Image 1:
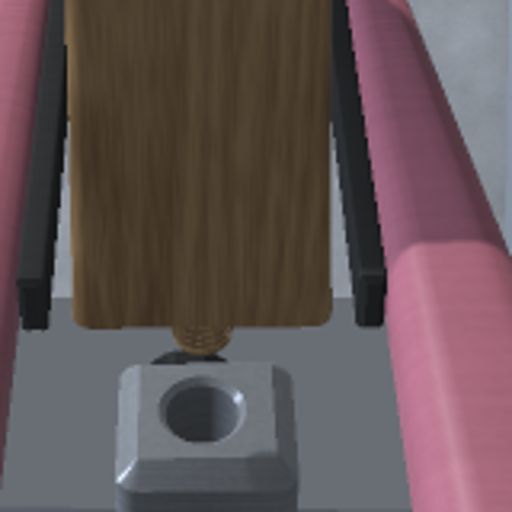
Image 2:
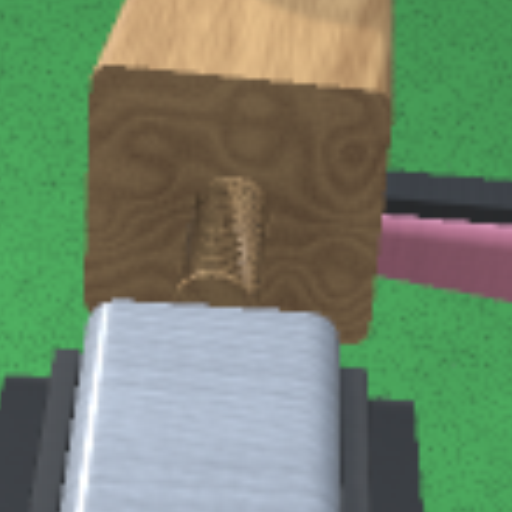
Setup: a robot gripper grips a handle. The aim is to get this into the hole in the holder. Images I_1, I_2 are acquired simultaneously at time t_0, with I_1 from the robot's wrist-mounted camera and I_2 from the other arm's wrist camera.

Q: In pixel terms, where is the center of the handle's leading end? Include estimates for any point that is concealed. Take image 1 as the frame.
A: [202, 332]
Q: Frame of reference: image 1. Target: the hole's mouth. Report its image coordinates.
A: [202, 409]
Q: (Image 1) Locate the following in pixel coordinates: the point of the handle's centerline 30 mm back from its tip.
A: [199, 95]
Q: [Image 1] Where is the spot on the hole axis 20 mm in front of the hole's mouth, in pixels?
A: [200, 259]
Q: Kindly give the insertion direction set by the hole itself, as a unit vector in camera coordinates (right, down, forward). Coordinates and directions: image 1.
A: [0.02, 0.85, 0.53]
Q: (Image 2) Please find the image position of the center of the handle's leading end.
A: [213, 308]
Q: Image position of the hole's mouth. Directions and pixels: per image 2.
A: [207, 395]
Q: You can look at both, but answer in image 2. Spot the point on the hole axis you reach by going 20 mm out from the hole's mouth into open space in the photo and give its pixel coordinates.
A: [218, 237]
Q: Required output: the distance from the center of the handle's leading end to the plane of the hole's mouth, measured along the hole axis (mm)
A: 11 mm
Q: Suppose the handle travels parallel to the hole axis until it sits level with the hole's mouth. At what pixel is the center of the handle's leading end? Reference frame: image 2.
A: [207, 396]
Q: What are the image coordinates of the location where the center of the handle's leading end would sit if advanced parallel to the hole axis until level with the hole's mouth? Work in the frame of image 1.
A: [203, 409]
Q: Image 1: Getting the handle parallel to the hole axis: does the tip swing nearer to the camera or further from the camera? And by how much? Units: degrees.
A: nearer, 4°
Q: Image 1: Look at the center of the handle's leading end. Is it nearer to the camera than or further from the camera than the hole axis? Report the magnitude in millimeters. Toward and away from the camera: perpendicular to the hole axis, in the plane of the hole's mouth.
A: 0 mm
